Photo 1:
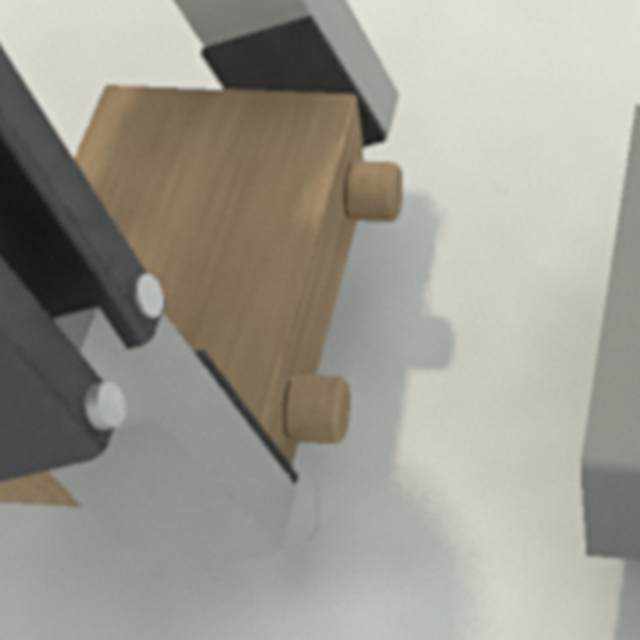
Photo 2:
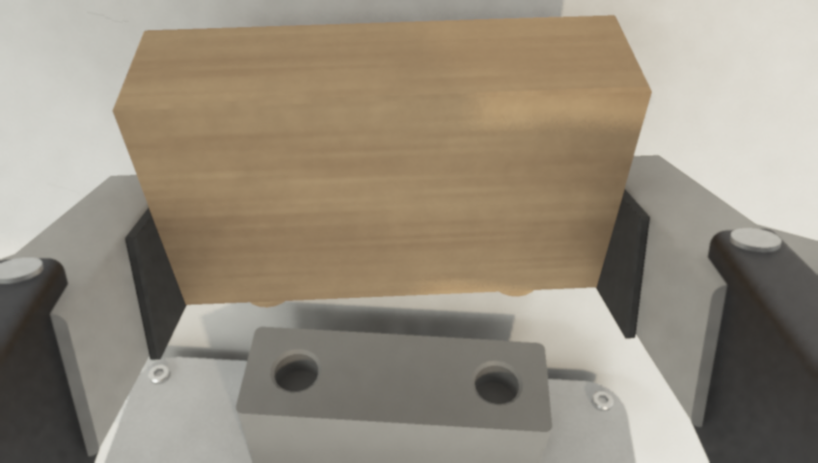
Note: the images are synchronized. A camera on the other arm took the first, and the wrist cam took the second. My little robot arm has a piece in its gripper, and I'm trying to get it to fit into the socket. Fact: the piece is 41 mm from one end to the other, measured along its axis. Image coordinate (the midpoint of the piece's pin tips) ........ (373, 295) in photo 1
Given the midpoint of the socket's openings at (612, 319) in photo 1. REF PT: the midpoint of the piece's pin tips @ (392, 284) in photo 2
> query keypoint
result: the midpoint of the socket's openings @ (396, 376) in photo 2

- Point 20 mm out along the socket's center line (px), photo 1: (456, 307)
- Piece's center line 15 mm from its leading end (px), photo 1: (256, 289)
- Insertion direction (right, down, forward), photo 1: [0.99, 0.06, -0.09]
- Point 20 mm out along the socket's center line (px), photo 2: (397, 312)
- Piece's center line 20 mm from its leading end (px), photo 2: (388, 191)
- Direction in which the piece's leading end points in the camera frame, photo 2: [0.01, 0.69, 0.72]
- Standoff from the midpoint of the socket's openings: 30.3 mm
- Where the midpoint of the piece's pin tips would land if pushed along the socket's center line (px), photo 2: (391, 386)
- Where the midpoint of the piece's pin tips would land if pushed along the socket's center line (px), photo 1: (611, 312)

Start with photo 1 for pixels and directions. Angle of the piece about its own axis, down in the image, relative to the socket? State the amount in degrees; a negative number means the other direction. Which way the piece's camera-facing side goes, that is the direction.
-6

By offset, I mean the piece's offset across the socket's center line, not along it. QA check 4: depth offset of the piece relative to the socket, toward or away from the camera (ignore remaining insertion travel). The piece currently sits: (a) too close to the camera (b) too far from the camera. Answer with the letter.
a

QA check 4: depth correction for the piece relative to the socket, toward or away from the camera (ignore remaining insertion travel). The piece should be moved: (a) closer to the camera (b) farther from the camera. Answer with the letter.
b

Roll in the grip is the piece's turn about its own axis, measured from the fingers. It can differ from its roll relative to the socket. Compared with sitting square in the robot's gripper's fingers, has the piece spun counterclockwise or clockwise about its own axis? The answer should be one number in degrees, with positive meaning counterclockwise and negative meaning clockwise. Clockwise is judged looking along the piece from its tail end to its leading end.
0

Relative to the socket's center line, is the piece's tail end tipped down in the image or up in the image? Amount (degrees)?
1° down

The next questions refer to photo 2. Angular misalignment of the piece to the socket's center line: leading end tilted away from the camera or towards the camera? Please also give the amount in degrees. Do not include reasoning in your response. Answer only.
0°
